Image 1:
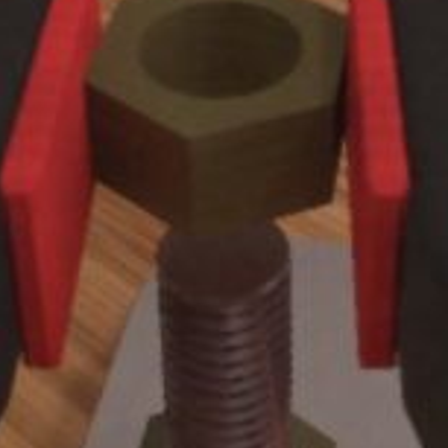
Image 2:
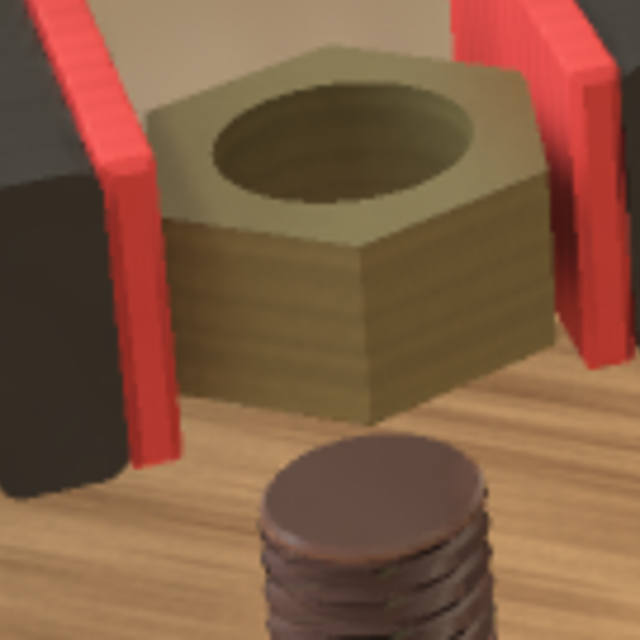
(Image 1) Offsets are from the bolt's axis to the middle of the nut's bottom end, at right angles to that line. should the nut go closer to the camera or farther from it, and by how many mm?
closer to the camera, 1 mm
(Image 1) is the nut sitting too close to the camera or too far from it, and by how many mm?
too far from the camera, 1 mm
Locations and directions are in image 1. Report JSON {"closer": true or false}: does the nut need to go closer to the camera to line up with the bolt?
{"closer": true}
